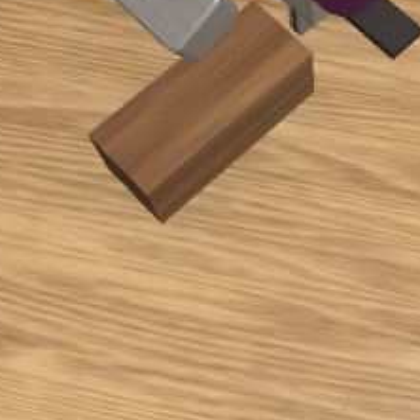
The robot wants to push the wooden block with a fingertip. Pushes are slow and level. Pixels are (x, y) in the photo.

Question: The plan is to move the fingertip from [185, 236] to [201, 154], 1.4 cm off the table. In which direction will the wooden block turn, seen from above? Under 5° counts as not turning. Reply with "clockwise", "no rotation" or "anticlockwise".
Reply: clockwise
